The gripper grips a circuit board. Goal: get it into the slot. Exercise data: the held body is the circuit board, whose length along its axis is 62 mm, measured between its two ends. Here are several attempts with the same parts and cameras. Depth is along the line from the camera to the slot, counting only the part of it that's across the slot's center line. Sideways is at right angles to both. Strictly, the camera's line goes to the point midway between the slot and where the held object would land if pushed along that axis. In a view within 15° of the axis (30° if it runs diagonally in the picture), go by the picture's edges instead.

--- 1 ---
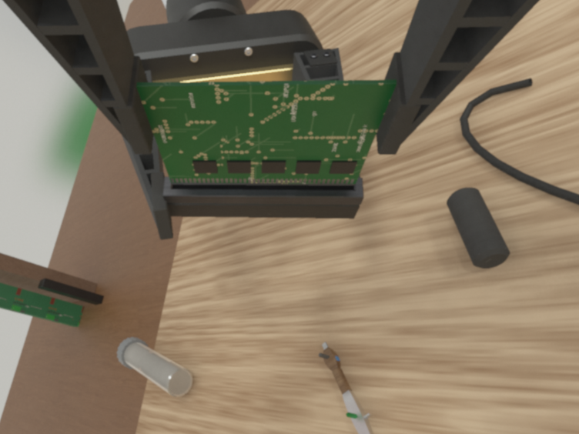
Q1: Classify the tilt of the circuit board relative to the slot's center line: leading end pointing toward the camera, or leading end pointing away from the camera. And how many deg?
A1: 0 deg

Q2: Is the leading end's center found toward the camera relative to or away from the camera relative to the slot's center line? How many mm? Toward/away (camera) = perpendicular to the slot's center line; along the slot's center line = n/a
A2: 0.0 mm

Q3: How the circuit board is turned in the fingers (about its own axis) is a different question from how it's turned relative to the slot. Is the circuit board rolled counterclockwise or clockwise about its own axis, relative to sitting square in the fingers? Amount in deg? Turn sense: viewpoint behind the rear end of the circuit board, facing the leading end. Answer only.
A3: 0 deg
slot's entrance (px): (261, 186)
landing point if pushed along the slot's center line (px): (261, 186)

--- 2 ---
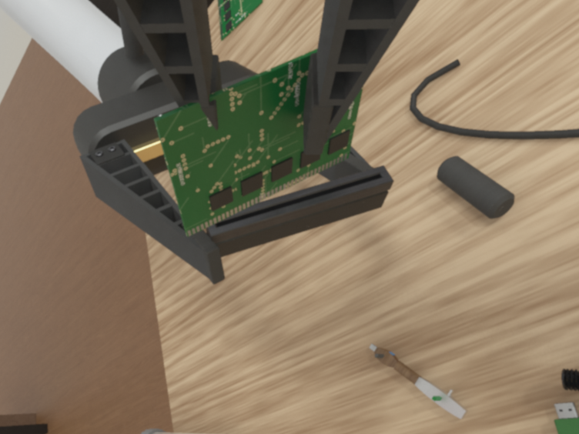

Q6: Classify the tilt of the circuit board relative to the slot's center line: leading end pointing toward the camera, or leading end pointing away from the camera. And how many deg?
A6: toward, 3 deg

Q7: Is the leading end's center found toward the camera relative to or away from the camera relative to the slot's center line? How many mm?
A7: toward, 7.7 mm

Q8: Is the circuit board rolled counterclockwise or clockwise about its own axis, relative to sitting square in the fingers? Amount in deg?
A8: counterclockwise, 32 deg
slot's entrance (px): (301, 198)
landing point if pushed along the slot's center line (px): (269, 208)

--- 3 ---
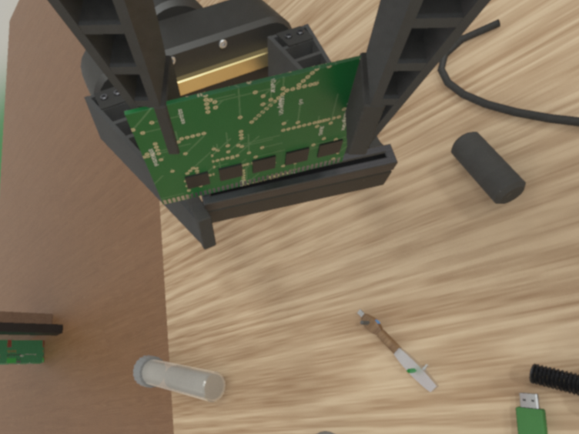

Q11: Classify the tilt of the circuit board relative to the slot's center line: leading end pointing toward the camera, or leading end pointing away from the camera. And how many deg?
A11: toward, 1 deg

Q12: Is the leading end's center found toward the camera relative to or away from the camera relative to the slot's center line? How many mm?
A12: toward, 8.8 mm

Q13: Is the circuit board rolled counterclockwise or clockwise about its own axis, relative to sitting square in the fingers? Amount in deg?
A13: counterclockwise, 16 deg
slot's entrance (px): (299, 173)
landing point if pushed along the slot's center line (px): (252, 184)

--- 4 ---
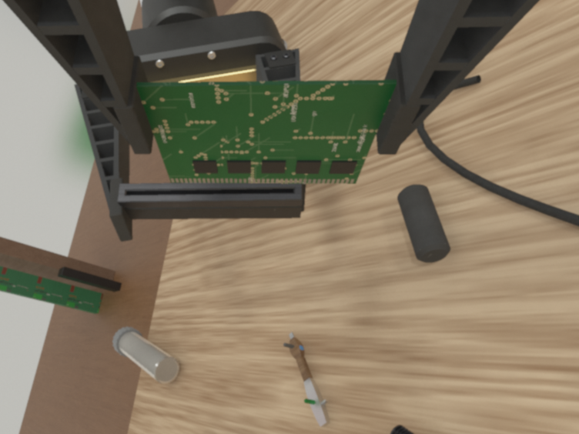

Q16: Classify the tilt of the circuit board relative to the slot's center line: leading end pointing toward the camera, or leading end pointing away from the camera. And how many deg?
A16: toward, 1 deg

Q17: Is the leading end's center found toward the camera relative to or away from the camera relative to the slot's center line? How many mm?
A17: toward, 9.0 mm

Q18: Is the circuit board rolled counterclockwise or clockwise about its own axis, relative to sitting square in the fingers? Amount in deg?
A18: 0 deg
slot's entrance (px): (208, 191)
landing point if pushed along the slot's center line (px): (263, 196)

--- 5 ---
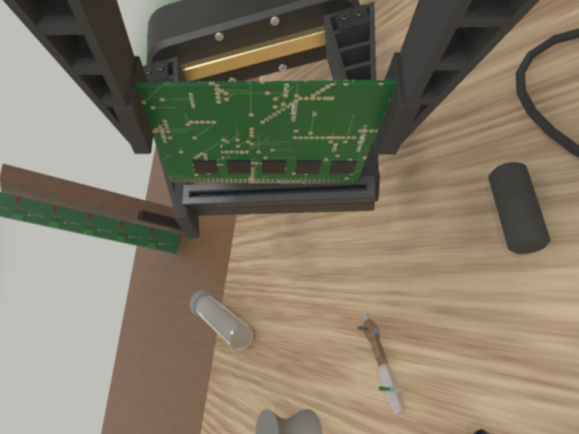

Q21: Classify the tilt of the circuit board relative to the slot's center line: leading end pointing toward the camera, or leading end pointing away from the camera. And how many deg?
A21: toward, 3 deg

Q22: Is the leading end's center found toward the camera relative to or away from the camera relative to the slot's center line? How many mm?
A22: away, 2.4 mm

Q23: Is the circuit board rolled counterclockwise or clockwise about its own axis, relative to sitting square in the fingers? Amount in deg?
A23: 0 deg
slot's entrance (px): (273, 190)
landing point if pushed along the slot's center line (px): (266, 188)

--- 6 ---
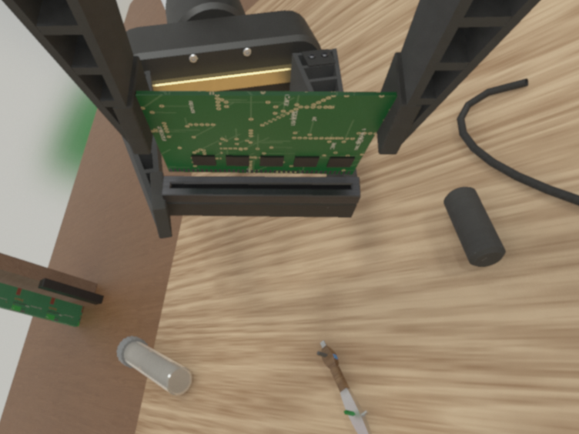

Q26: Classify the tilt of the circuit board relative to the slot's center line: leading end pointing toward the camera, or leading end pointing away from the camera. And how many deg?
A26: away, 8 deg

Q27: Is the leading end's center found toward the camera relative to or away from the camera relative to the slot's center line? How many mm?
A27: away, 3.7 mm

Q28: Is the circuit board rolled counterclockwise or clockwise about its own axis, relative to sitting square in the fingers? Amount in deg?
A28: 0 deg
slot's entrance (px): (259, 185)
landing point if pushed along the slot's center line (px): (259, 178)

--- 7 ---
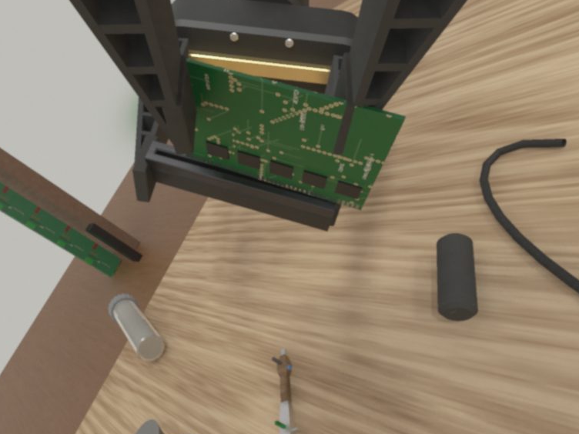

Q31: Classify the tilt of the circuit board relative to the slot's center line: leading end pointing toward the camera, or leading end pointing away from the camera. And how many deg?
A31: 0 deg

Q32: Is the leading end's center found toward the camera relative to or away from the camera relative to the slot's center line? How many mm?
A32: toward, 4.4 mm

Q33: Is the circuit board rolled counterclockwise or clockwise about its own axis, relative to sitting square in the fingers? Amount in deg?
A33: clockwise, 19 deg
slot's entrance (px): (239, 174)
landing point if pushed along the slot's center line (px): (270, 182)

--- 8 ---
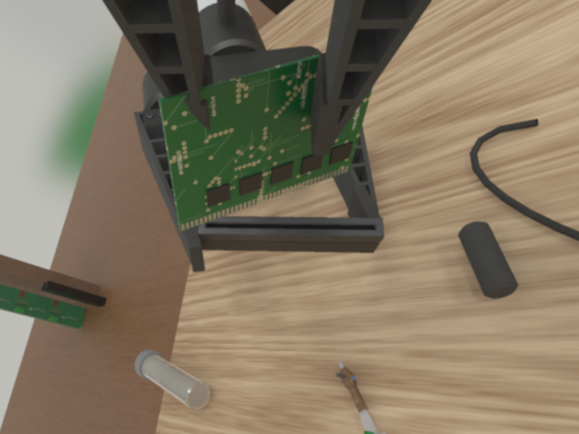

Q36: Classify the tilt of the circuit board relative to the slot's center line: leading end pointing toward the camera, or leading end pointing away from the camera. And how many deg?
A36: toward, 15 deg

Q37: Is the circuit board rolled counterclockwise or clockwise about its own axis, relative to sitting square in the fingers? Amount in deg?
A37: counterclockwise, 28 deg
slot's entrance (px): (289, 225)
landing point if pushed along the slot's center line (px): (266, 225)
